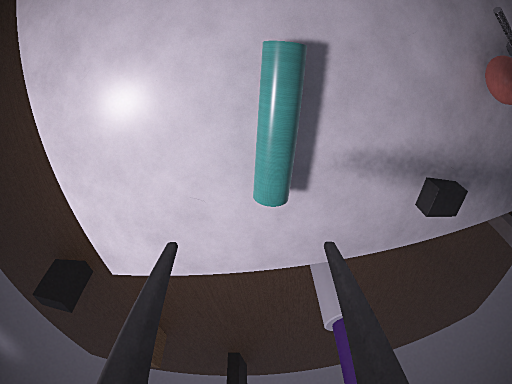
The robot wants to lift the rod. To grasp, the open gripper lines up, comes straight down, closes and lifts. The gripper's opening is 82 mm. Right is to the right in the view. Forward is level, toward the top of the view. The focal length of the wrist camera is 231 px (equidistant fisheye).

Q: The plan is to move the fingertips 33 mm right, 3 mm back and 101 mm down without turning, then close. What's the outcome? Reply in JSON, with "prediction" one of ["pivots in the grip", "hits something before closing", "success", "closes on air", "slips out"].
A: {"prediction": "slips out"}
